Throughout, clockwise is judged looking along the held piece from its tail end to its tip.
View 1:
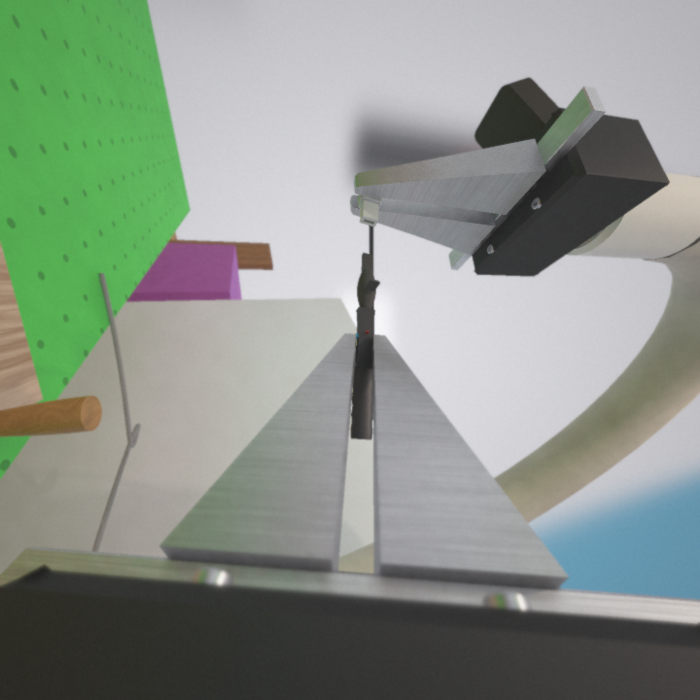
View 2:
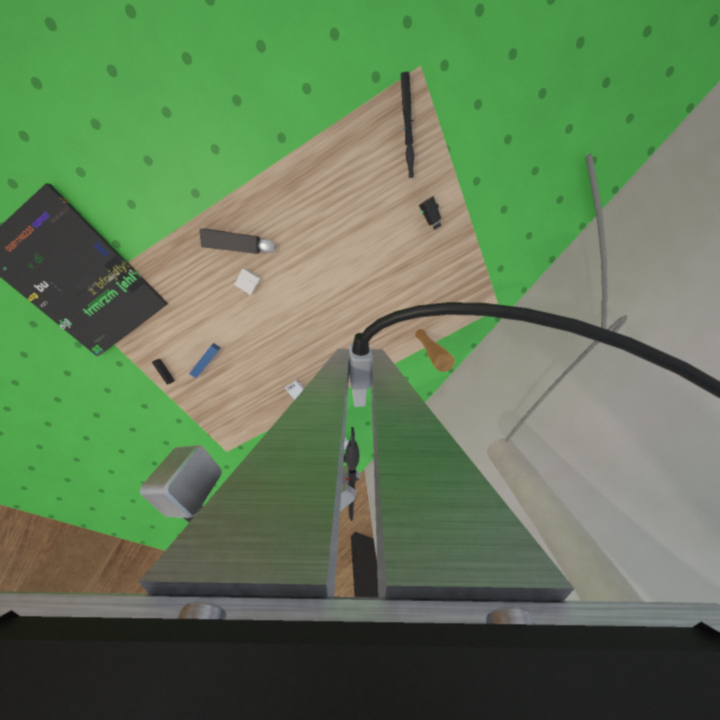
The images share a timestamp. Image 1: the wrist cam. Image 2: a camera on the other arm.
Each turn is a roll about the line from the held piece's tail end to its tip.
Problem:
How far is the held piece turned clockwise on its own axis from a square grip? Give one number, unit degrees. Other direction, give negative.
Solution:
19
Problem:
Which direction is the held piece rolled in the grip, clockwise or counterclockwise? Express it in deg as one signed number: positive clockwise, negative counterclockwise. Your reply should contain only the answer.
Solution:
19
